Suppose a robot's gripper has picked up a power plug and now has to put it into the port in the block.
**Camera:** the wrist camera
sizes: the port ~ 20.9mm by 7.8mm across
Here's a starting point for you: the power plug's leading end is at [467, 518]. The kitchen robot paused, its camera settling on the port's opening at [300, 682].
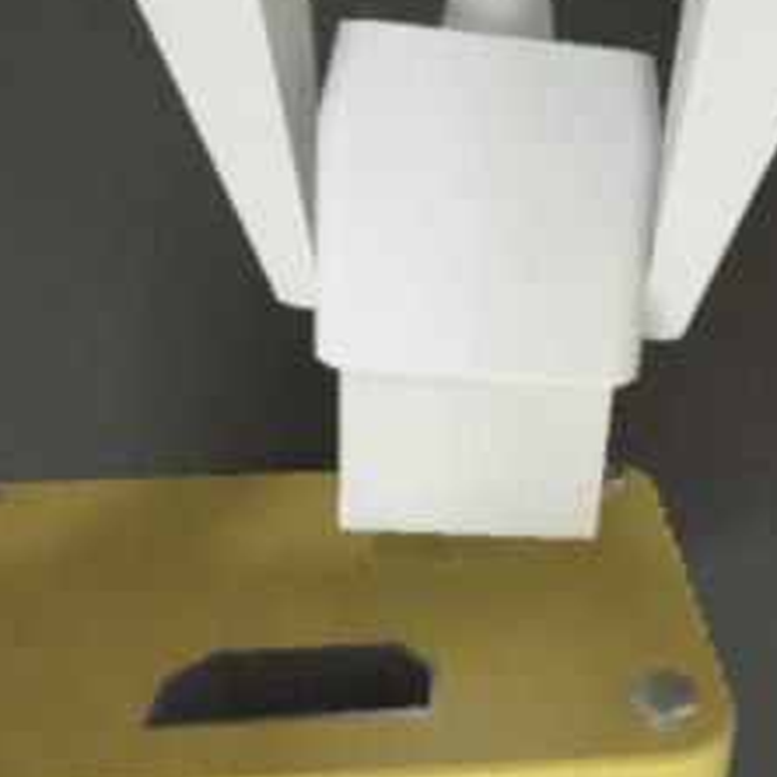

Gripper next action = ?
Tilt the power plug's tail end 7.3° to the left and 10.4° toward the viewer, pivoting on its tip. Turn it 2.3° clockwise, as seen from its tail end. Move the power plug 14.9 mm to the left and 8.1 mm toward the viewer. Then guide it straight in.
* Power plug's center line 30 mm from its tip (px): [491, 137]
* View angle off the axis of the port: 50.5°
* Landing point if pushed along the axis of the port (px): [471, 600]
